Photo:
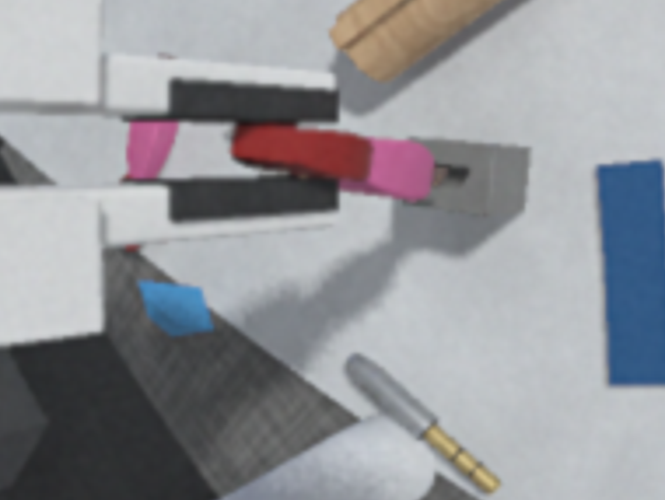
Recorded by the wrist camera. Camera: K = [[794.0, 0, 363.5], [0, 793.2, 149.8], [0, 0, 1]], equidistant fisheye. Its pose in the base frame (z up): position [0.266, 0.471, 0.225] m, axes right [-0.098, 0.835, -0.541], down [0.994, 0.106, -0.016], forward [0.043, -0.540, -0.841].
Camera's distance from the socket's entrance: 22.1 cm
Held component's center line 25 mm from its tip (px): (389, 169)

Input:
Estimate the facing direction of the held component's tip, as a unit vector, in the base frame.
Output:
[0.10, -0.16, -0.98]
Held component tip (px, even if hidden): (424, 176)

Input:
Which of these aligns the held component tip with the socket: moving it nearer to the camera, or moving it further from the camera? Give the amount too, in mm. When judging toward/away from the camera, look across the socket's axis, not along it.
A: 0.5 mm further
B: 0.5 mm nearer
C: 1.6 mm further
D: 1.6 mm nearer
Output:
C

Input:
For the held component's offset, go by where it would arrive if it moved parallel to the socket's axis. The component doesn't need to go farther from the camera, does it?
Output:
Yes, it does.

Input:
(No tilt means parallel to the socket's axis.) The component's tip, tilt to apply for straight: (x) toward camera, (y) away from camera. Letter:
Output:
x
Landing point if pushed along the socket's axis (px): (452, 176)
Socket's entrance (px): (446, 175)

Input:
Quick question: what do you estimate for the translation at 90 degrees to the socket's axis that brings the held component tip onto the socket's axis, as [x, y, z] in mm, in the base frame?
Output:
[0.0, -1.7, 0.0]
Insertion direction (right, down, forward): [0.54, 0.02, 0.84]

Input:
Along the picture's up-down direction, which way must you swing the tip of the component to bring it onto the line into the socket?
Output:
Upward
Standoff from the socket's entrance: 16.1 mm
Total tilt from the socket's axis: 11°
